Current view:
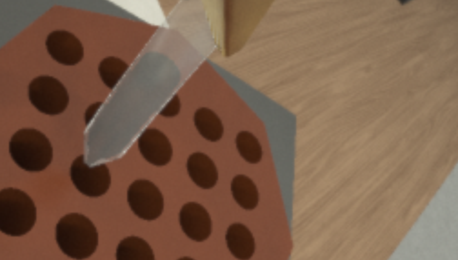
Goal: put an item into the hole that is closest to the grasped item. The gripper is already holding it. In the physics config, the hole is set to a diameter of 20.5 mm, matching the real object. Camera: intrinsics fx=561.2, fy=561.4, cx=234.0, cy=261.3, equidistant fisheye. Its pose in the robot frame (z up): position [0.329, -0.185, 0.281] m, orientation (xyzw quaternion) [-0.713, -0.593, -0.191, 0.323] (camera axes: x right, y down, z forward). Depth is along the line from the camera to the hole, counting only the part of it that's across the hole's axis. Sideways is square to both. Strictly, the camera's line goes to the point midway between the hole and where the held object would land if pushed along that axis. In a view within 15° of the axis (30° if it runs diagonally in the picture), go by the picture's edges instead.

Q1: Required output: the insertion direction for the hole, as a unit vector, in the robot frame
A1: [0.00, 0.00, -1.00]
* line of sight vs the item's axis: 39°
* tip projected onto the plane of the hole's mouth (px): (77, 172)

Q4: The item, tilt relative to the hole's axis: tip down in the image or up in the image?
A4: down

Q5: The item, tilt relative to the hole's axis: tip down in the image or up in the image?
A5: down

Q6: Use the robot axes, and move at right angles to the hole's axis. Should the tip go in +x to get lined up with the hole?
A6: yes

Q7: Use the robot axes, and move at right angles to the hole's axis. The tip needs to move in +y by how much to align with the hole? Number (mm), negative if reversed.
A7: 6.6
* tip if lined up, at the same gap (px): (103, 165)
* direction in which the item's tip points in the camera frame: [-0.57, 0.38, 0.73]
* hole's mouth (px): (90, 175)
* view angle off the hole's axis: 35°

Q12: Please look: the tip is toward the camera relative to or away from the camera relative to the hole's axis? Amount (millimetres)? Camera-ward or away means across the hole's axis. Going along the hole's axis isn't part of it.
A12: toward, 4.6 mm

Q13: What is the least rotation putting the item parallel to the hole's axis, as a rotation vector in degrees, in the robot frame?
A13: [-3, 9, 0]
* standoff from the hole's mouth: 12.0 mm
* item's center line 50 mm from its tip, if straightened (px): (155, 109)
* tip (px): (89, 161)
